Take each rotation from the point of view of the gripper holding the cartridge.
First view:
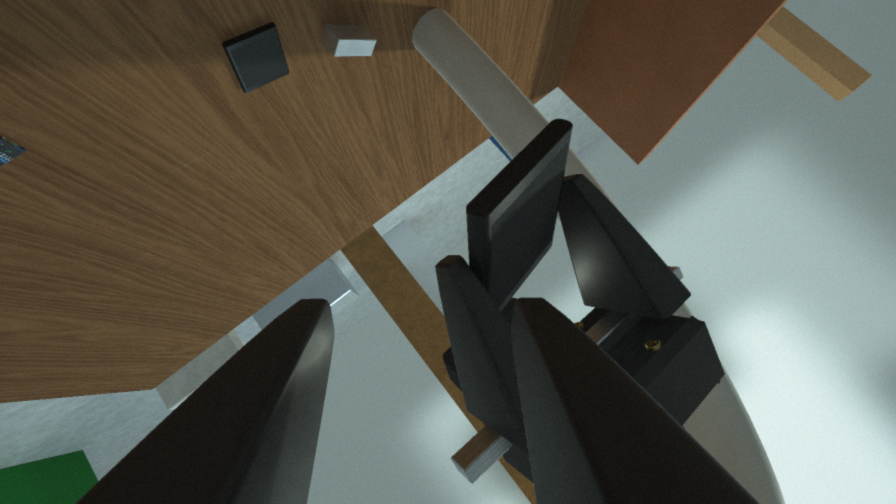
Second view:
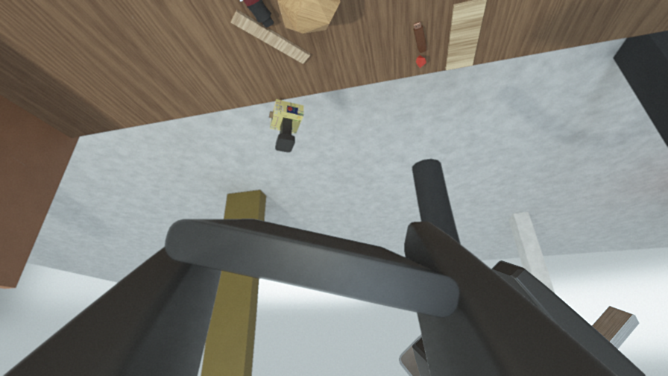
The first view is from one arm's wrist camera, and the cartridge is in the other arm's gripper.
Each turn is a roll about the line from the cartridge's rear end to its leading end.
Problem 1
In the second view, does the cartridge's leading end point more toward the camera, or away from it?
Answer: away
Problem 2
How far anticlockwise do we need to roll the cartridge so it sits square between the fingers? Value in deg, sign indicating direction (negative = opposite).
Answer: 12.6
